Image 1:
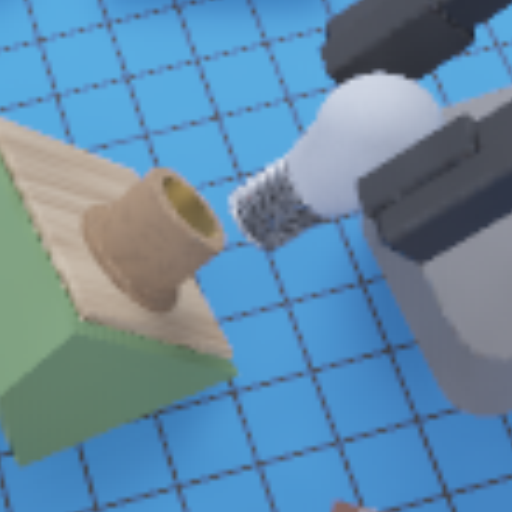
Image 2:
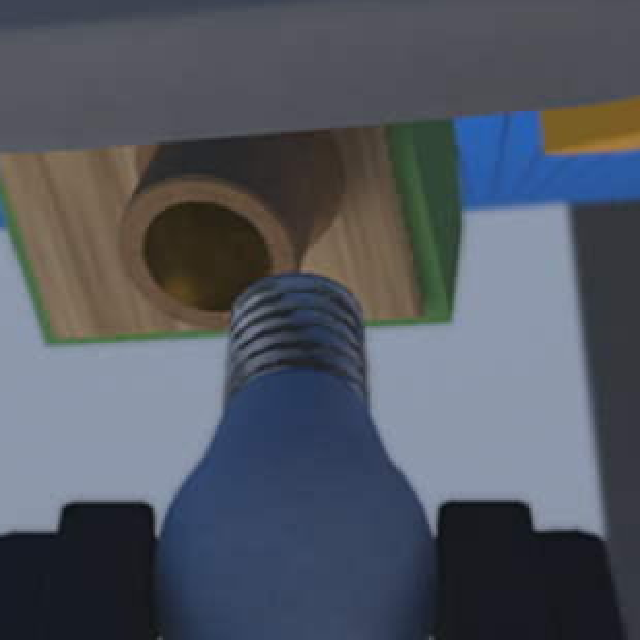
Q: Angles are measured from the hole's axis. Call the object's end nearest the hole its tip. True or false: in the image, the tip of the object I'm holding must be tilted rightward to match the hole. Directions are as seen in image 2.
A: True
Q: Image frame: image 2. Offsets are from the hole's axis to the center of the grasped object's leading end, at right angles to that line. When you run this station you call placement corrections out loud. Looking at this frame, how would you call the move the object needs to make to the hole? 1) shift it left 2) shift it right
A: 1
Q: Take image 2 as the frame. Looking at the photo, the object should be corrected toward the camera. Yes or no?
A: No
